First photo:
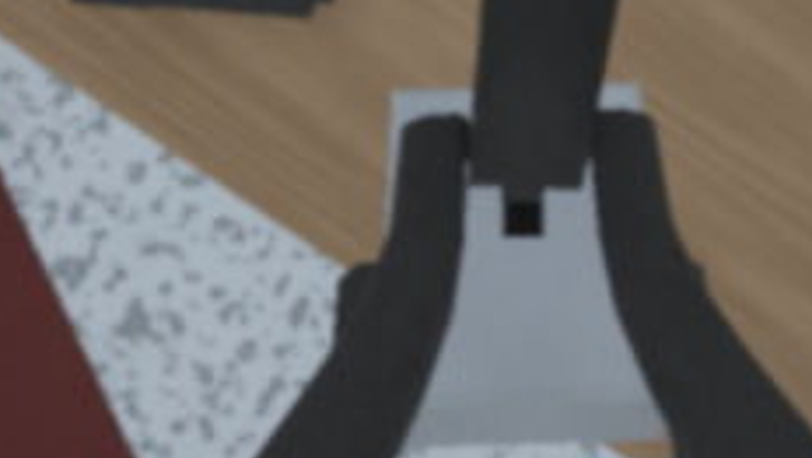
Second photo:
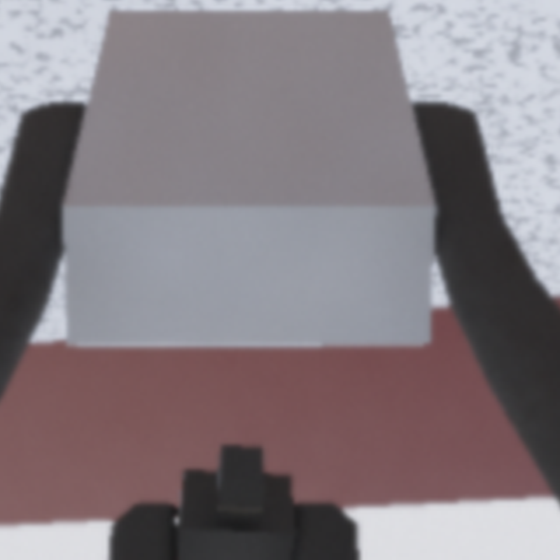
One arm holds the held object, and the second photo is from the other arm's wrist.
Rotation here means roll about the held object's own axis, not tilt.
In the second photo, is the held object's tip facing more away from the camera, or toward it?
Toward
